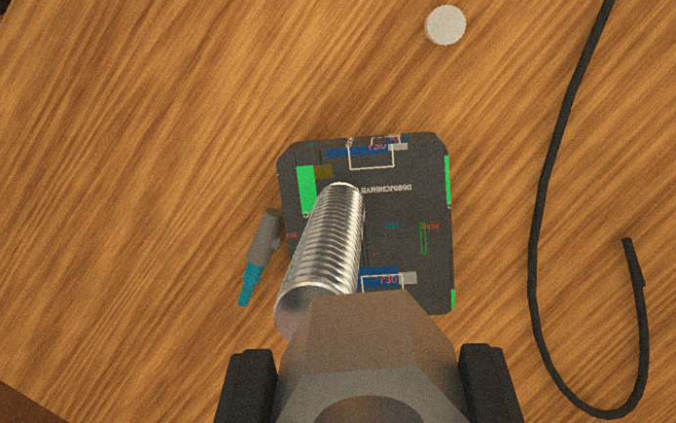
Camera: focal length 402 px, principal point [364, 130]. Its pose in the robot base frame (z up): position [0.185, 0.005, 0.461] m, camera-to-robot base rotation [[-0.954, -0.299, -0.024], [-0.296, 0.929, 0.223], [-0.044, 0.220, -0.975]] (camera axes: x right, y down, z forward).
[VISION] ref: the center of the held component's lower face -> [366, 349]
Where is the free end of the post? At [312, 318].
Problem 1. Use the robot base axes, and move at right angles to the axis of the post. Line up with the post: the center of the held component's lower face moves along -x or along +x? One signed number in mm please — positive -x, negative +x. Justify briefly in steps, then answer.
Move right ≈ -15.9 mm, along [-0.99, -0.15, 0.00]
Move to the far side ≈ 2.3 mm, along [-0.15, 0.99, 0.00]
x: -15.9 × -0.99 + 2.3 × -0.15 = 15.4 mm
=> -15.4
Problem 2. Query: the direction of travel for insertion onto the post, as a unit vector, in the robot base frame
[0.00, 0.00, -1.00]
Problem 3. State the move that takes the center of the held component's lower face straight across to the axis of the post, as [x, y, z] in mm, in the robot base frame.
[15.4, 4.7, 0.0]
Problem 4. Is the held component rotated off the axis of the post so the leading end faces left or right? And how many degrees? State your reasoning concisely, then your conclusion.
Leading end at [366, 349]
10 mm back along its center line: [367, 386]
If it were straight, that would be at [364, 381]
The difference has a component of 3.5 px right
At about 4.26 px/mm, that's 3.5 / 4.26 = 0.8 mm
Its tail end leans asin(0.8 / 10) = 5° that way, so its leading end points left
=> Left, 5 degrees
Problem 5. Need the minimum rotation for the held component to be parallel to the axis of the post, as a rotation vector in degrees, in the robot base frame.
[8, 6, 0]
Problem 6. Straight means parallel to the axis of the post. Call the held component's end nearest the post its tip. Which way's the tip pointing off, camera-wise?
Toward the camera.
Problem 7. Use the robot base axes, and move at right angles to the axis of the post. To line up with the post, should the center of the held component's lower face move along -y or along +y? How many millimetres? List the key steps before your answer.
Move right ≈ -15.9 mm, along [-0.99, -0.15, 0.00]
Move to the far side ≈ 2.3 mm, along [-0.15, 0.99, 0.00]
y: -15.9 × -0.15 + 2.3 × 0.99 = 4.7 mm
=> +y, 4.7 mm
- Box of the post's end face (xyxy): [274, 285, 349, 351]
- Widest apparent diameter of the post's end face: 76 px
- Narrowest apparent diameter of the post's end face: 65 px
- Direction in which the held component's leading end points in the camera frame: [-0.01, -0.37, 0.93]
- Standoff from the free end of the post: 10.9 mm
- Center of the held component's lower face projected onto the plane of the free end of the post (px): [368, 320]
